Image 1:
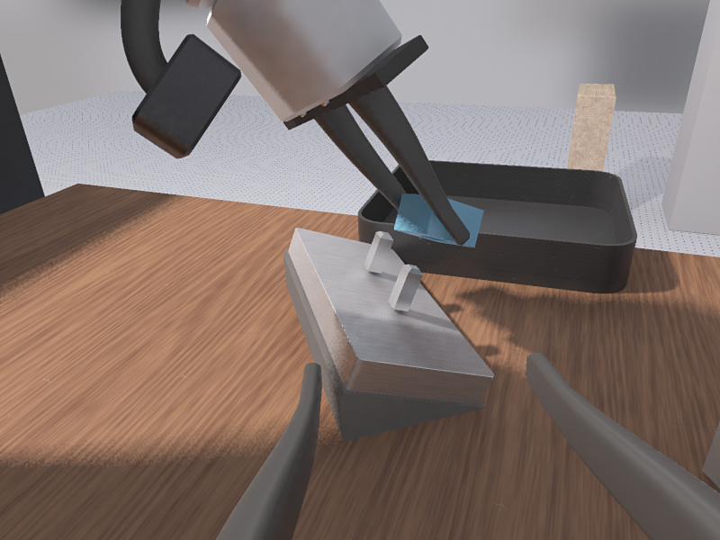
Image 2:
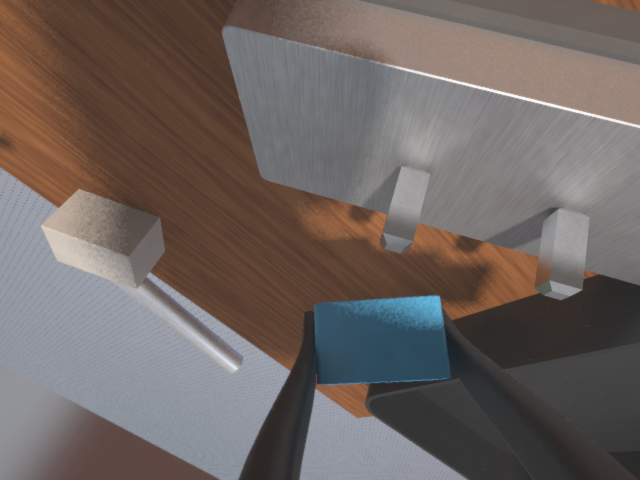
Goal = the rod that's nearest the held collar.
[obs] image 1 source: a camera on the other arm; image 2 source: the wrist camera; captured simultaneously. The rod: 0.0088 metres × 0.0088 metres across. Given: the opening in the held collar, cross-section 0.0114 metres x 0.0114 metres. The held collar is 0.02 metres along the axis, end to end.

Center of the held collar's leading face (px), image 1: [433, 238]
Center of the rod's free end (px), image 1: [414, 267]
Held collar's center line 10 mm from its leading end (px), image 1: [437, 220]
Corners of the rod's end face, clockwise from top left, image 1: [408, 264], [416, 265], [419, 269], [411, 268]
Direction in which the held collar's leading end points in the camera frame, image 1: [-0.23, 0.97, 0.03]
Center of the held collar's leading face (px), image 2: [375, 309]
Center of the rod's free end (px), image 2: [393, 248]
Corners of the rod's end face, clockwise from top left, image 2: [386, 243], [403, 248], [400, 253], [384, 248]
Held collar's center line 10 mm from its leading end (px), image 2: [378, 345]
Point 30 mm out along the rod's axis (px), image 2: [366, 350]
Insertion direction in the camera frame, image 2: [0.30, -0.89, 0.34]
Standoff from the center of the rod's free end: 18 mm
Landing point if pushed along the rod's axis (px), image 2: [391, 253]
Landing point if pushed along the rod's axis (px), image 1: [420, 268]

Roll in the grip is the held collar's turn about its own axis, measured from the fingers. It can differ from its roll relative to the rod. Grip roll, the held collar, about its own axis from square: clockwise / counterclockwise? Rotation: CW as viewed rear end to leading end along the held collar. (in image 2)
Counterclockwise

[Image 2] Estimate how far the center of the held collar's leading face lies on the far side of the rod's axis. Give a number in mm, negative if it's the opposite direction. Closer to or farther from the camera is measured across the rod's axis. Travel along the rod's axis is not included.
4

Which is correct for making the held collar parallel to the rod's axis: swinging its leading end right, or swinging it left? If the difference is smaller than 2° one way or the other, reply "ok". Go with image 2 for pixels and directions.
Right

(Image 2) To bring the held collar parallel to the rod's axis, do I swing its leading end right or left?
Right

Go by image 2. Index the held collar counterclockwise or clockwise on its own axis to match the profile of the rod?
Clockwise

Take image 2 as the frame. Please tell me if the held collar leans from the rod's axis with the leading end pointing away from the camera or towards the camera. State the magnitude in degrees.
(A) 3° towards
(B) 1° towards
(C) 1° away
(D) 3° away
A

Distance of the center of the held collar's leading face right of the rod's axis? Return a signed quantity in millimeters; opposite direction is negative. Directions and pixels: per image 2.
0
